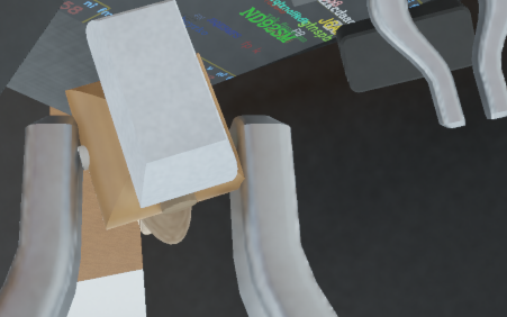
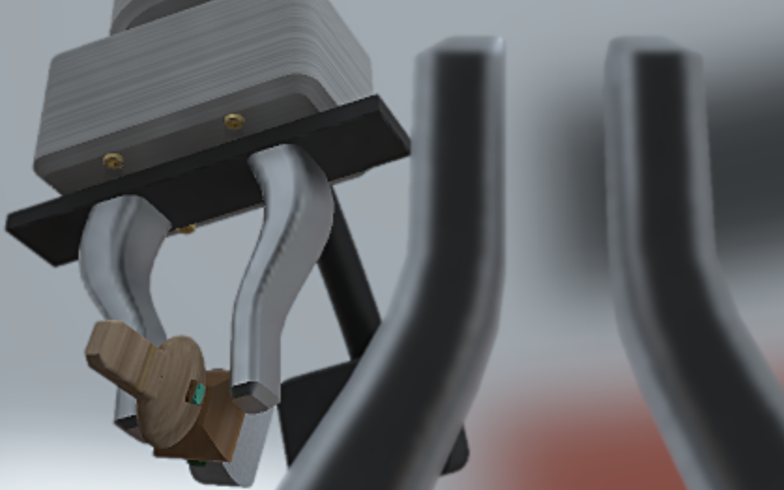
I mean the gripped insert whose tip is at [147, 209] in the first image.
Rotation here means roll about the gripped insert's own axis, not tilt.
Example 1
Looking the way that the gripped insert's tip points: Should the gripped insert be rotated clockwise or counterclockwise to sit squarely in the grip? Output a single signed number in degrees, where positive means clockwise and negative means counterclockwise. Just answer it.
17
